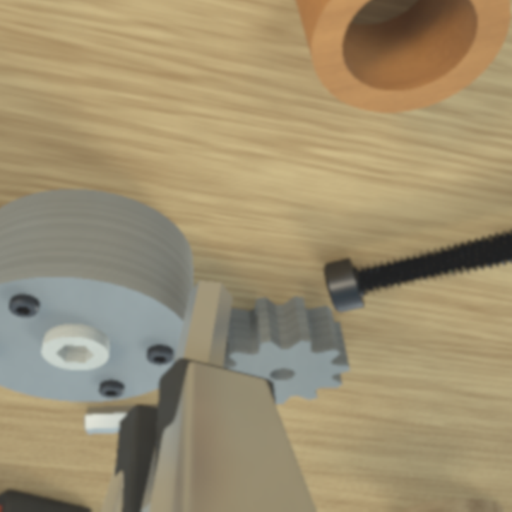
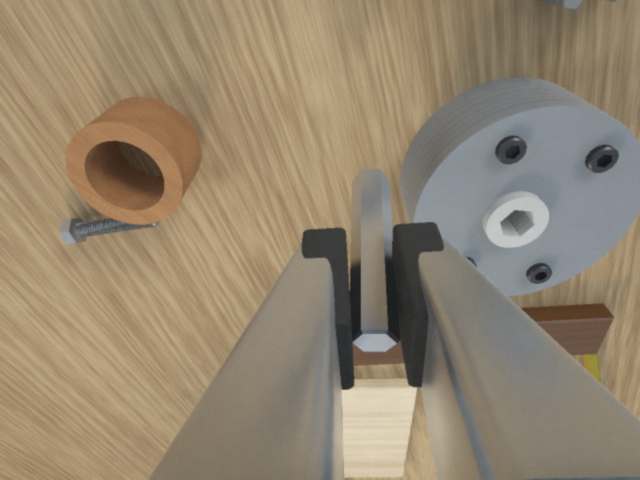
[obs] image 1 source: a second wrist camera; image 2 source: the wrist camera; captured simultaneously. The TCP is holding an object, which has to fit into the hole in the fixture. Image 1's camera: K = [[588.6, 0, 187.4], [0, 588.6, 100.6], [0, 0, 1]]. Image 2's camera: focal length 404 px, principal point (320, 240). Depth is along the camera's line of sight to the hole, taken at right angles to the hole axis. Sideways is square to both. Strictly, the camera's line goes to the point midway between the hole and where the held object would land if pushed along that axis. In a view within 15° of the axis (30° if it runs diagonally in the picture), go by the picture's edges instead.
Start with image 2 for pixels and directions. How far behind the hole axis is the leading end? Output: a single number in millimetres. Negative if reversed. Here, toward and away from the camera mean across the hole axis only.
-29.6
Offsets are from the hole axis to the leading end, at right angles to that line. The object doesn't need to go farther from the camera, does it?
Yes, it does.
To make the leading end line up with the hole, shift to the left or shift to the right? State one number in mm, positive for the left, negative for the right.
-25.6
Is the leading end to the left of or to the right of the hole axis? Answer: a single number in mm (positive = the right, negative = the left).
-25.6
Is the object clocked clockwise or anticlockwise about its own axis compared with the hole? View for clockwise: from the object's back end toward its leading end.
anticlockwise
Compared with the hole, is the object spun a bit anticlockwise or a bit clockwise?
anticlockwise
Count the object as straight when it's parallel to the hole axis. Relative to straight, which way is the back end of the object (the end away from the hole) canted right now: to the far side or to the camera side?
Far side
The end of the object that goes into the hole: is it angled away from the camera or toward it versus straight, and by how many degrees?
Toward the camera, 10°
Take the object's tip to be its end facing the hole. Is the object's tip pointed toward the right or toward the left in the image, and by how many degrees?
Toward the right, 10°
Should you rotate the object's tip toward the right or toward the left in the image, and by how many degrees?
Toward the left, 10°
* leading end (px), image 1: (211, 293)
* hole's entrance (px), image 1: (75, 354)
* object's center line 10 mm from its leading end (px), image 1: (203, 336)
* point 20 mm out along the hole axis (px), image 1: (60, 452)
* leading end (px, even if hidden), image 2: (370, 180)
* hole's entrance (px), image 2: (517, 223)
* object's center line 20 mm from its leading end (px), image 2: (372, 248)
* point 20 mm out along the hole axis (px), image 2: (554, 277)
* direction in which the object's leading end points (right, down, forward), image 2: [0.07, -0.76, 0.65]
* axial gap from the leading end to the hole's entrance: 1.0 mm
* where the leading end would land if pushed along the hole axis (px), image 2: (370, 178)
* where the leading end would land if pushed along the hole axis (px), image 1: (211, 288)
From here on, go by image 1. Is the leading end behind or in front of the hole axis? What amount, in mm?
28.1 mm in front
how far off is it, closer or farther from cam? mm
closer, 28.1 mm
